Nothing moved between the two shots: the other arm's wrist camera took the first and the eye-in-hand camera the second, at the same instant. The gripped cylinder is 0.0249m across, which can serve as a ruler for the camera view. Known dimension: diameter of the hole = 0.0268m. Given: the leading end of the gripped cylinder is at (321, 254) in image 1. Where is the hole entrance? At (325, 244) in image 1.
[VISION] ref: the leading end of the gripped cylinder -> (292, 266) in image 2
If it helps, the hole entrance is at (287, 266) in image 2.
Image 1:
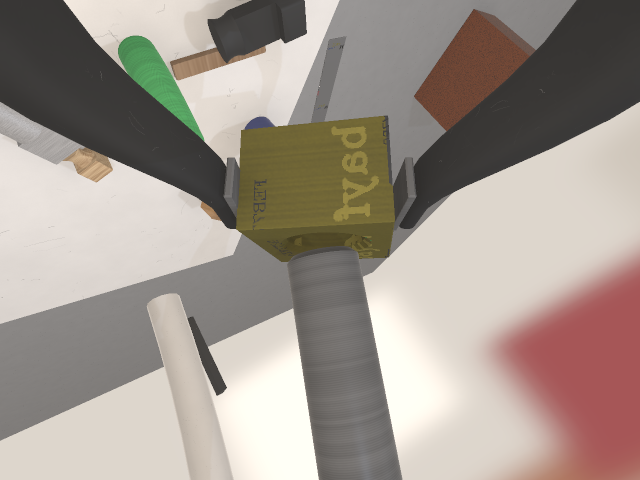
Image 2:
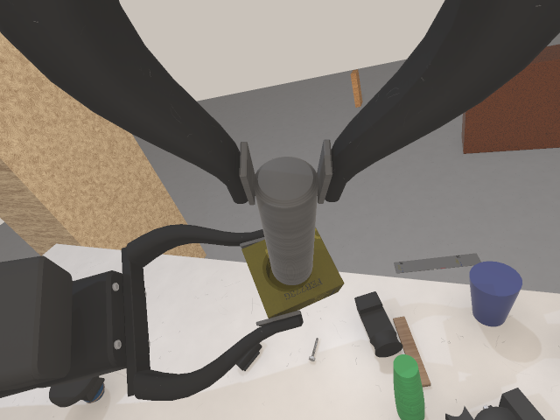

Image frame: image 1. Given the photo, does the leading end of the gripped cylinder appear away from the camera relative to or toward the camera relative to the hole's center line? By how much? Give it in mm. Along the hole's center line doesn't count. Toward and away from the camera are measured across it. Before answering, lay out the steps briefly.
Image 1: tip at (321, 254), hole at (325, 244)
Image 2: tip at (292, 266), hole at (287, 266)
Let g be the gap along the axis, d the offset away from image 1's camera, and s the offset to the right in image 1
s ≈ -1.5 mm
In image 1 it looks 3.2 mm out along the axis: 0.97 g + 0.24 d = 3.2
In image 2 it looks 2.9 mm across the axis (right is positive): 0.99 d - 0.16 s = 2.9
Solving: g = 2.6 mm, d = 2.7 mm
Final answer: 2.7 mm away

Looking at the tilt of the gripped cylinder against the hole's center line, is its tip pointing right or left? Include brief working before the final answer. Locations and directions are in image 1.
Tip at (321, 254)
50 mm back along its center line: (348, 407)
If it were straight, that would be at (323, 411)
The difference has a component of 25.0 px right
At about 3.19 px/mm, that's 25.0 / 3.19 = 7.8 mm
Its back end leans asin(7.8 / 50) = 9° that way, so its tip points left
Final answer: Left

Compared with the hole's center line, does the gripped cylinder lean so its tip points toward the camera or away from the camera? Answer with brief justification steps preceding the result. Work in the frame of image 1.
If it were straight, the gripped cylinder would be seen about 78° from end-on
It's seen about 79° from end-on
Its back end leans 79 - 78 = 1° away from the camera, so its tip points toward the camera
Final answer: Toward

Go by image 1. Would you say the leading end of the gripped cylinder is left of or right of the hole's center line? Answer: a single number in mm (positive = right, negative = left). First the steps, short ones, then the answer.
Tip at (321, 254), hole at (325, 244)
Gap along the axis ≈ 2.7 mm
Pushed straight in, it lands at (321, 246)
Its miss has a component of 4.3 px left
Scale that way ≈ 2.9 px/mm
Offset = 4.3 / 2.9 = 1.5 mm
Final answer: -1.5
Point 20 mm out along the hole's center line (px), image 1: (326, 304)
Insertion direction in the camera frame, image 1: [-0.01, -0.97, 0.25]
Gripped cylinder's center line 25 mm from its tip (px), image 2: (290, 248)
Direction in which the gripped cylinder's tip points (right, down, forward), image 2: [0.06, 0.54, 0.84]
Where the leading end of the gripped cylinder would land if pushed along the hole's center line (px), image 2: (292, 267)

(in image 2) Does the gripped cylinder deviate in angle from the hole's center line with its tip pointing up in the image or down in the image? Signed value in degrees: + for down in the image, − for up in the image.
9
